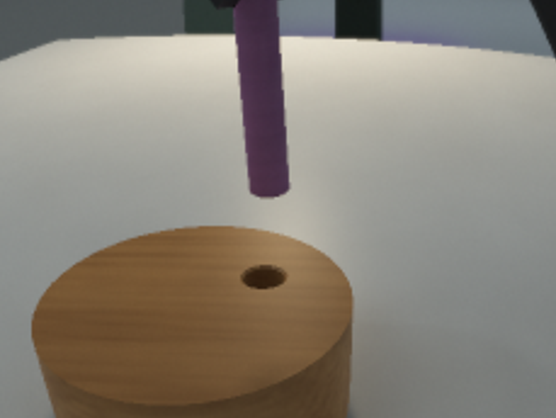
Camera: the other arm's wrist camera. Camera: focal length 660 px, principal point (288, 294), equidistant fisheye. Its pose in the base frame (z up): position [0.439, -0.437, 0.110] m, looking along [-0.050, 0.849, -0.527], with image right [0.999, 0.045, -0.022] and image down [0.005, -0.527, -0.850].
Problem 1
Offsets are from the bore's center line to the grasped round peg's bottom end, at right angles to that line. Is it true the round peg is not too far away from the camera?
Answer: No

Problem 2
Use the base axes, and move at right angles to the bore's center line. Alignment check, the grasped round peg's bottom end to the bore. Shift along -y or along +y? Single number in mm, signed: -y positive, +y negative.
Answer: 3.8

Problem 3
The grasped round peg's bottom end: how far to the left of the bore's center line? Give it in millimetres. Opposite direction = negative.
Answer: -2.9

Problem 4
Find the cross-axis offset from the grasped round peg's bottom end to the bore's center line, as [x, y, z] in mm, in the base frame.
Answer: [-2.5, -3.8, 0.0]

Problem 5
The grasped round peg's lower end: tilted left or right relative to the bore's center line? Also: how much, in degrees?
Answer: 2° right

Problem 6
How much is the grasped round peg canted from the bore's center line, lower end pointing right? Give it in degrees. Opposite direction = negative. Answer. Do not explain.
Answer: 2
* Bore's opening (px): (263, 276)
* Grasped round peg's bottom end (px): (269, 190)
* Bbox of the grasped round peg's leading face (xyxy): [251, 183, 287, 198]
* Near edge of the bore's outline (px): (264, 287)
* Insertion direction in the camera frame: [0.02, 0.85, 0.53]
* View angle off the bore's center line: 60°
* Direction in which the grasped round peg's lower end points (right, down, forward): [0.06, 0.85, 0.53]
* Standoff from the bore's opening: 27.2 mm
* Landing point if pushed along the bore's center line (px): (272, 270)
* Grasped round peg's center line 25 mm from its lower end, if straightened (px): (266, 109)
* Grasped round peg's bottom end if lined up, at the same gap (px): (260, 195)
